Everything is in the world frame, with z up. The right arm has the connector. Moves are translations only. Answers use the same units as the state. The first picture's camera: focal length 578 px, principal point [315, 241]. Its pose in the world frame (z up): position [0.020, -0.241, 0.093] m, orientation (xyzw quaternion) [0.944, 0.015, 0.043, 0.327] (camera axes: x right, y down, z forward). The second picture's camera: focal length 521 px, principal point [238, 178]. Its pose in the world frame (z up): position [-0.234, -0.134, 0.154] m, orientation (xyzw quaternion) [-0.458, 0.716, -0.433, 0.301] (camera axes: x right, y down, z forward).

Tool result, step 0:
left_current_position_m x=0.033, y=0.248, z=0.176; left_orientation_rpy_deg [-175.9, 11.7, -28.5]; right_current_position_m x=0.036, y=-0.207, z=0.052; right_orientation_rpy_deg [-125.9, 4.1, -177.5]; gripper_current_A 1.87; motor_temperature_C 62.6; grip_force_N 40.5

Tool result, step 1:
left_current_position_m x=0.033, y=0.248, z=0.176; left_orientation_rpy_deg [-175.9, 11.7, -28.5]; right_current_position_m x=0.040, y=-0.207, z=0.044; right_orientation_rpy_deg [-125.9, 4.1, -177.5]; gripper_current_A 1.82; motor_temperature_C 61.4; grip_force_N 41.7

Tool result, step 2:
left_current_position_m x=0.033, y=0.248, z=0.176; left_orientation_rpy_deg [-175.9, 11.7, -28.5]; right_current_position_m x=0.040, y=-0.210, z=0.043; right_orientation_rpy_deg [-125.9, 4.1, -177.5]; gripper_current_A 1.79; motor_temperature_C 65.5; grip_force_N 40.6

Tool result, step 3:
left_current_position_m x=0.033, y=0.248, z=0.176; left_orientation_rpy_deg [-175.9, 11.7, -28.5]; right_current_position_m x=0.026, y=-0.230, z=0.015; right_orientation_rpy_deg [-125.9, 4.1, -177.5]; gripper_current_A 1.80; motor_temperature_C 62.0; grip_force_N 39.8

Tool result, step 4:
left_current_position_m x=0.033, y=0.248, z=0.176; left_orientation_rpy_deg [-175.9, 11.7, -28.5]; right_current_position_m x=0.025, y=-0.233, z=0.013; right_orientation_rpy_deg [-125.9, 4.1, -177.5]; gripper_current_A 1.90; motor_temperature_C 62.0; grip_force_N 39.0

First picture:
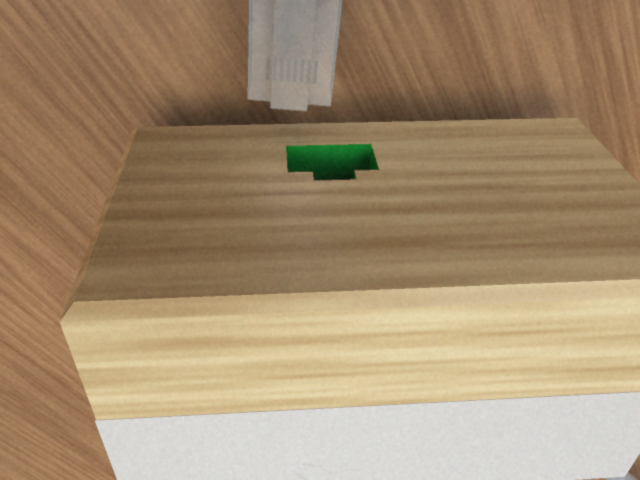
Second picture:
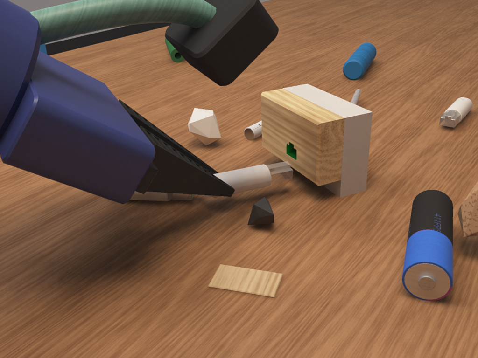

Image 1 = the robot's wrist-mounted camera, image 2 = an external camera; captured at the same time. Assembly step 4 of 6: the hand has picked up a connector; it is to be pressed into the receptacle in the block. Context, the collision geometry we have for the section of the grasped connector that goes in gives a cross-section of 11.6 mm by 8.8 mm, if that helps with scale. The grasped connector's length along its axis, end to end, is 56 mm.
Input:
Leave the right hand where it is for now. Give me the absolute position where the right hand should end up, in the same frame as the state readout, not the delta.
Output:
x=0.025, y=-0.233, z=0.013
